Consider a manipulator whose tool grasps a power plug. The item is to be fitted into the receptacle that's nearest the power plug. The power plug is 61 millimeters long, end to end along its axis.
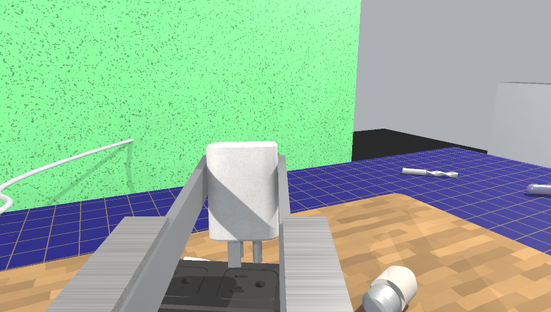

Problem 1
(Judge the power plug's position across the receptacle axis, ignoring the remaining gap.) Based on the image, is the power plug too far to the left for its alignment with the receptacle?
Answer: Yes
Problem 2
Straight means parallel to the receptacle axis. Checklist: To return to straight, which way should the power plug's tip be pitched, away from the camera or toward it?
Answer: The tip should be pitched 9° away from the camera.
